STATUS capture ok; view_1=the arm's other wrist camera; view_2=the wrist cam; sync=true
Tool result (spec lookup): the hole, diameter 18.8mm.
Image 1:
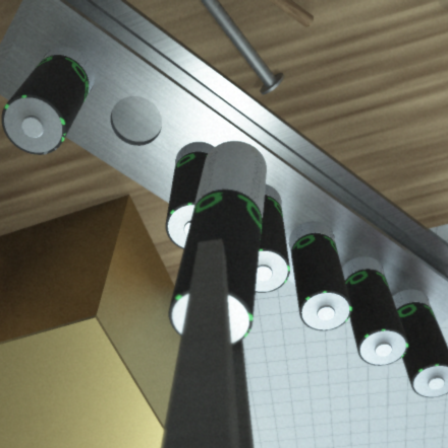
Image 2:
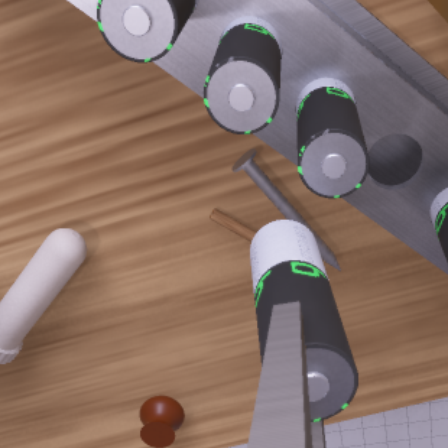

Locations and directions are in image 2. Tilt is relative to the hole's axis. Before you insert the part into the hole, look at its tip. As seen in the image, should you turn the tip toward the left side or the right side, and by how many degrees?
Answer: The right side, 6 degrees

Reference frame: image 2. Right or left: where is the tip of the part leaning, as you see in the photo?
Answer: left

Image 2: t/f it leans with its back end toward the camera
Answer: true
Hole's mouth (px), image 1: (136, 121)
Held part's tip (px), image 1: (235, 168)
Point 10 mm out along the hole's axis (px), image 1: (132, 132)
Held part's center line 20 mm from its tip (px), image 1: (229, 205)
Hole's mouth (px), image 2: (394, 162)
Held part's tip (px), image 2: (283, 251)
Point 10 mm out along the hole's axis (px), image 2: (398, 174)
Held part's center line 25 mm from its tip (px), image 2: (292, 292)
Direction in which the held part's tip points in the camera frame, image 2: [-0.10, -0.53, 0.84]
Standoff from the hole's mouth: 50.7 mm
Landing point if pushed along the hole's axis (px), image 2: (285, 179)
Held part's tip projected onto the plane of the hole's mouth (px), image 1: (234, 106)

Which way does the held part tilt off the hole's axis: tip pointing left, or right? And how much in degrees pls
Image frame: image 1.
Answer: 4° right

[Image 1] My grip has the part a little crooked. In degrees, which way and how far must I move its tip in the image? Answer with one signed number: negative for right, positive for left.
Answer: 4°
